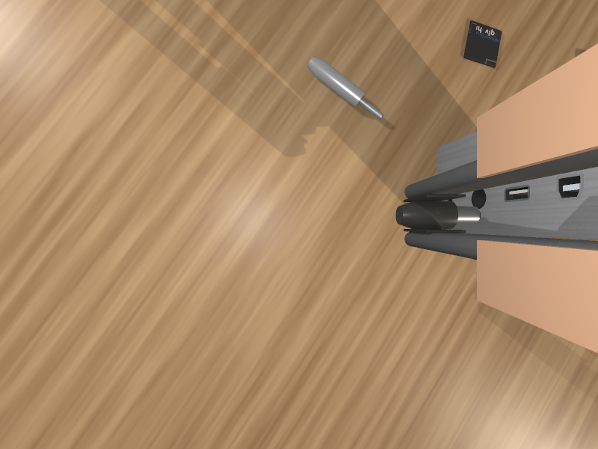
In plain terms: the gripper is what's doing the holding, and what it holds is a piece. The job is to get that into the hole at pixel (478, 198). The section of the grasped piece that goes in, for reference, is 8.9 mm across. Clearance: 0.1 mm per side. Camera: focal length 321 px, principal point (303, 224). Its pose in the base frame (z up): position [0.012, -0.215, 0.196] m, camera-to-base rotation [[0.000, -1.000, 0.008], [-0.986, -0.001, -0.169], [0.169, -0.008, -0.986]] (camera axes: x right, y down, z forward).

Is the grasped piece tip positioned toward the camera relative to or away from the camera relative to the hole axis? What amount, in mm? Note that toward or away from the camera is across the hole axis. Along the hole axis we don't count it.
Toward, 8.9 mm
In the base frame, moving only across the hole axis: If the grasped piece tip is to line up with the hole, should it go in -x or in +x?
+x
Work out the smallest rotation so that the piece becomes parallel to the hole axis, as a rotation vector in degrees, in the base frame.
[4, 0, 0]
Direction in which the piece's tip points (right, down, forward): [1.00, 0.00, 0.10]
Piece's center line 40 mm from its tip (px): (399, 215)
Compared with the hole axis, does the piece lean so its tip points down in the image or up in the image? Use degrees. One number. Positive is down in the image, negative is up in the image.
0
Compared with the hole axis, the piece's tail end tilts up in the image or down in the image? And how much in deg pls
0°
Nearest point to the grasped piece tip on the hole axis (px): (465, 198)
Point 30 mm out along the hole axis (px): (426, 197)
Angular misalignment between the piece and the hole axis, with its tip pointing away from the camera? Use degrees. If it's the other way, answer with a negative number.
-4
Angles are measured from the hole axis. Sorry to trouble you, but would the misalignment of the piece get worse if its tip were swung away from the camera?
No
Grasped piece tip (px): (476, 215)
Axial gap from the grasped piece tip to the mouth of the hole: 7.6 mm
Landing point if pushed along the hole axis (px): (490, 215)
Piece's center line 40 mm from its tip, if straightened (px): (402, 214)
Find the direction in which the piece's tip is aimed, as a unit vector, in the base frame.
[0.00, -1.00, 0.07]
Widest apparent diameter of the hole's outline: 17 px
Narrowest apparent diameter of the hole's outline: 12 px
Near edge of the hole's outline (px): (484, 198)
